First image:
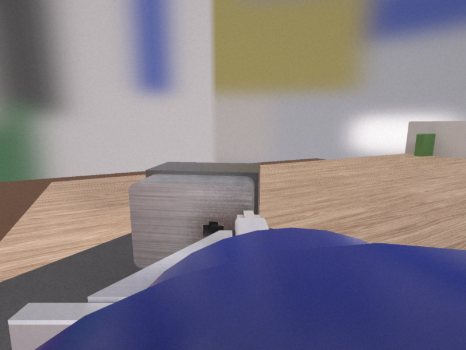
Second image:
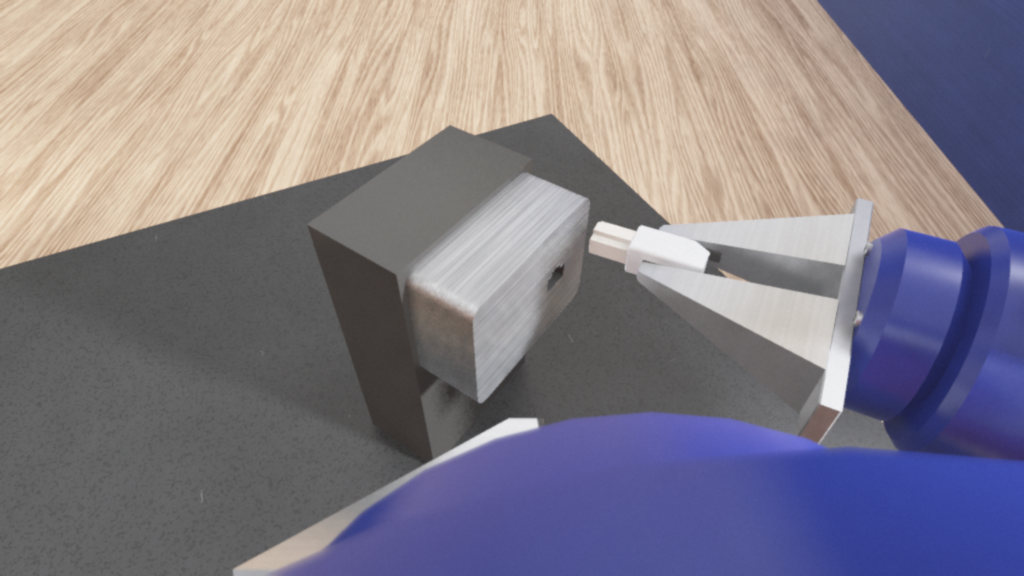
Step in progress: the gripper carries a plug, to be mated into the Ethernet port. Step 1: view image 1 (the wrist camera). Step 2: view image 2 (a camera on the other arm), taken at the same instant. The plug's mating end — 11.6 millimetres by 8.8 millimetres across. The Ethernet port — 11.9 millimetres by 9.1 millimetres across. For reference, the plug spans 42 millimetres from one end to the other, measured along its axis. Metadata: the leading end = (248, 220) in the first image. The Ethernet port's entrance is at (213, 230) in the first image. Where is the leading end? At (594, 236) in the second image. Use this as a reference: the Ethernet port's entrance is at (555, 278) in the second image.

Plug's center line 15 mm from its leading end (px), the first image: (250, 230)
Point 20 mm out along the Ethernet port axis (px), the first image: (204, 247)
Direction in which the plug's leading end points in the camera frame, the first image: [0.00, -0.15, 0.99]
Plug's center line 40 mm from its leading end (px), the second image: (698, 268)
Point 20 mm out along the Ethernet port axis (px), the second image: (601, 301)
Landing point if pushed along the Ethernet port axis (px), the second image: (584, 232)
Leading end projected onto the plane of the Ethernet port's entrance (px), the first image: (248, 217)
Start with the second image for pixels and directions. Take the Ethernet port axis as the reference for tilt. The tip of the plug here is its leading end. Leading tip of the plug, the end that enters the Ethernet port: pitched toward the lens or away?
Toward the lens
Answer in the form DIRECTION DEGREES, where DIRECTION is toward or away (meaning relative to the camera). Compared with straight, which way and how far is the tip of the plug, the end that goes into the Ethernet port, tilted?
toward 4
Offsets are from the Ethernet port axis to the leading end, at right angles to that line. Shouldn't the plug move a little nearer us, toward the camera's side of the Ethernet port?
Yes
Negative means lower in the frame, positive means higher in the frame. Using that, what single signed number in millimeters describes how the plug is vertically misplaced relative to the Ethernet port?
+20.5 mm
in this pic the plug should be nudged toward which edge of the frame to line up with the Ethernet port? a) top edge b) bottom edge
b
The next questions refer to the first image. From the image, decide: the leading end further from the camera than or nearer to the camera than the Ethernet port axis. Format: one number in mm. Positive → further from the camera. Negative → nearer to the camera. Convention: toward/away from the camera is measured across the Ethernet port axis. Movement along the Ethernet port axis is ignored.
-15.0
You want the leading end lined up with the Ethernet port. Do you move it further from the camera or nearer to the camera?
Further
